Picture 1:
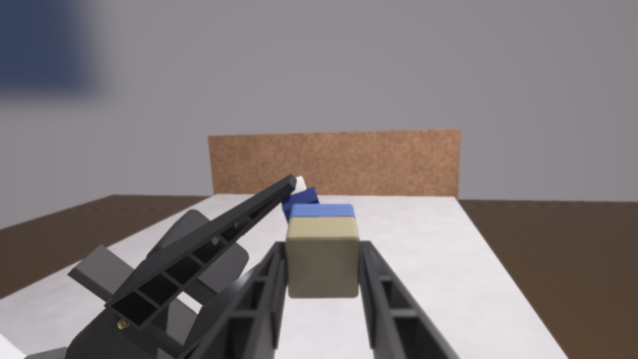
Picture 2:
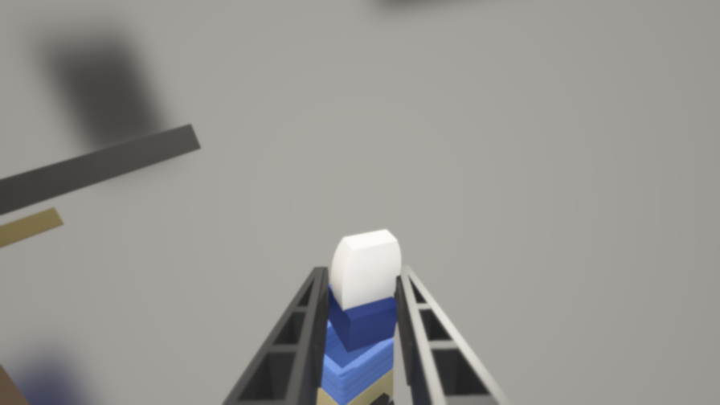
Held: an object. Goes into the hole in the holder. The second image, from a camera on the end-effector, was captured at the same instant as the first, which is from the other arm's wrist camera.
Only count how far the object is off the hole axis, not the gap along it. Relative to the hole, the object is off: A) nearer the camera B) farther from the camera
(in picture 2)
A
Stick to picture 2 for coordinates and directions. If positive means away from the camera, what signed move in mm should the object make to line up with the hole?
+4.9 mm
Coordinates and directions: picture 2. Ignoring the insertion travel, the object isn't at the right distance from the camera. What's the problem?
It's too close to the camera.
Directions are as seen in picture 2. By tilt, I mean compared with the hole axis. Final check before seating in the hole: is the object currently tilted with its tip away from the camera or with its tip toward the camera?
It is tilted with its tip 6° away from the camera.
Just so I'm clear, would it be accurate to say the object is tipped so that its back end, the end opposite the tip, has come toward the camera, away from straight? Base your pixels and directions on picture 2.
Yes
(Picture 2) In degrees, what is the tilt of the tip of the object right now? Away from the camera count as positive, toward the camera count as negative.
+6°
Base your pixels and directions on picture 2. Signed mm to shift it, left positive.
4.3 mm
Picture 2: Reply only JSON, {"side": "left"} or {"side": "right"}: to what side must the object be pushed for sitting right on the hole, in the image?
{"side": "left"}
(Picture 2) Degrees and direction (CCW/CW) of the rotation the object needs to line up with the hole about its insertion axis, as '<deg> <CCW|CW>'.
16 CCW
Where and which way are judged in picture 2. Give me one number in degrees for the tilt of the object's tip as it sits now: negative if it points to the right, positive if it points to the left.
+6°
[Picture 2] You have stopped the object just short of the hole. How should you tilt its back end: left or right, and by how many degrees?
Left, 6°
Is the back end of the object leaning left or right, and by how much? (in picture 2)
Right, 6°
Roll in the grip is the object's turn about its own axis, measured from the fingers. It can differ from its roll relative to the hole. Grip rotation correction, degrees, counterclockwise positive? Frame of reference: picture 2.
-26°
